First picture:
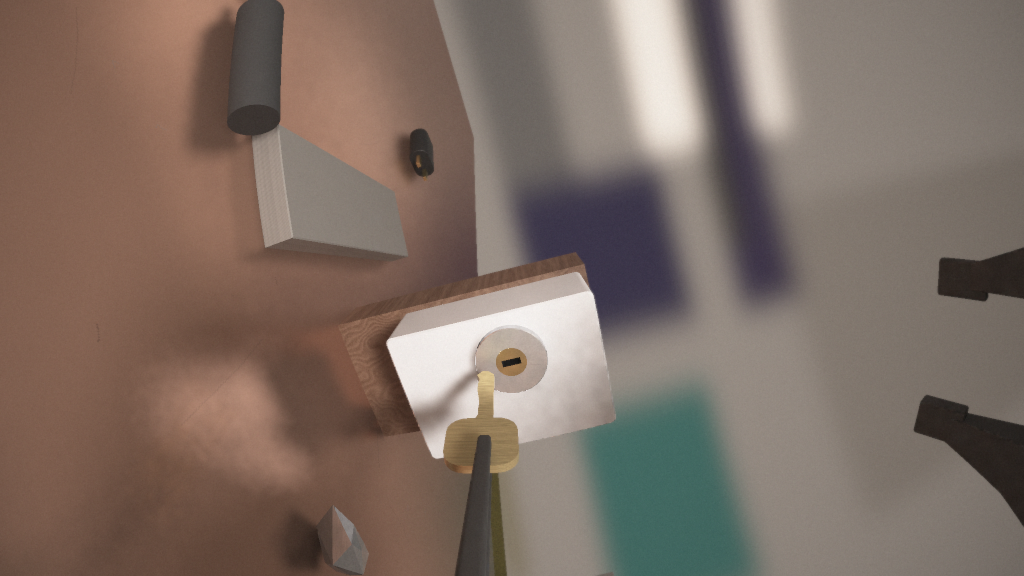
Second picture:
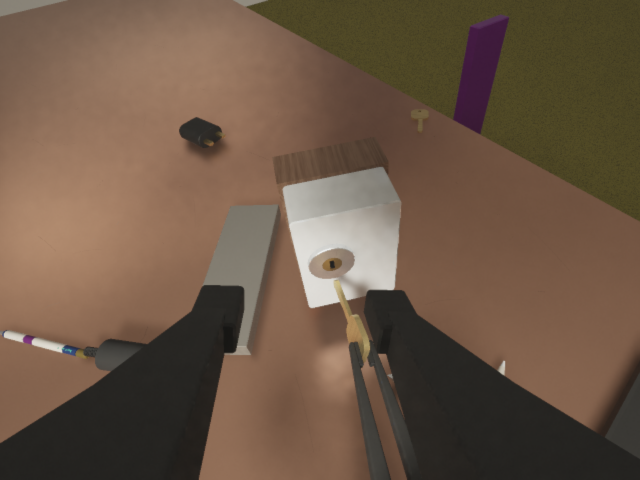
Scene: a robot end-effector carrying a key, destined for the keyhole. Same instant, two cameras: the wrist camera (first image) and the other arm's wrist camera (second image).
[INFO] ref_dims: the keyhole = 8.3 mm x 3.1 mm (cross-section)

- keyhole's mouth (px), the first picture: (511,362)
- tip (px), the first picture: (485,373)
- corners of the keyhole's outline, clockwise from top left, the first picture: (501,361), (519,356), (521,363), (503,367)
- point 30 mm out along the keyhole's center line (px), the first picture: (511,397)
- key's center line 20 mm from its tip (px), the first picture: (483,400)
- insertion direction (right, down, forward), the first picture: [0.00, -0.27, 0.96]
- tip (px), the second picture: (335,280)
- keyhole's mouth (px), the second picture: (332,264)
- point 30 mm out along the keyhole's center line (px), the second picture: (342,301)
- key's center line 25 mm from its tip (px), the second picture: (346,311)
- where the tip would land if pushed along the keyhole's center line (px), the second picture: (333,274)
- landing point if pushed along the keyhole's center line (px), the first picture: (486,367)

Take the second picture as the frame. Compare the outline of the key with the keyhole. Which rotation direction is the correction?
Counterclockwise

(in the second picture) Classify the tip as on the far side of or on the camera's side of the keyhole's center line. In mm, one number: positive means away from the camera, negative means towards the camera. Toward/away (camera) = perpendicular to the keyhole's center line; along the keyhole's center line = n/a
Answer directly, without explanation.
11.4

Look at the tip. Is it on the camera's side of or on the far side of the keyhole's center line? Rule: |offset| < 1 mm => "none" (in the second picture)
far side

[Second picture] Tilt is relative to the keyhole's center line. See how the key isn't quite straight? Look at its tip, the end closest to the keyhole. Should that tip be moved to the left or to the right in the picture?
Right

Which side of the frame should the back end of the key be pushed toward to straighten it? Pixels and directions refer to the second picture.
Left

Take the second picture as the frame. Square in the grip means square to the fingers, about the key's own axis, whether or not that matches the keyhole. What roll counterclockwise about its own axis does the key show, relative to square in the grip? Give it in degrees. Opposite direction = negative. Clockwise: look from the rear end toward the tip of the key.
2

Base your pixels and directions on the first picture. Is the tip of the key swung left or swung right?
It's swung left.

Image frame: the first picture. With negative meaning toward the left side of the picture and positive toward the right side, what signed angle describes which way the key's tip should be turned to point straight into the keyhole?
+2°

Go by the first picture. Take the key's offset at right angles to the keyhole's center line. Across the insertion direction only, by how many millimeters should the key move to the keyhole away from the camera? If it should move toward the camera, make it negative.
-3.5 mm

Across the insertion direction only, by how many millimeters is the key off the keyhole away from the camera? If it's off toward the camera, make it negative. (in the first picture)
+3.5 mm
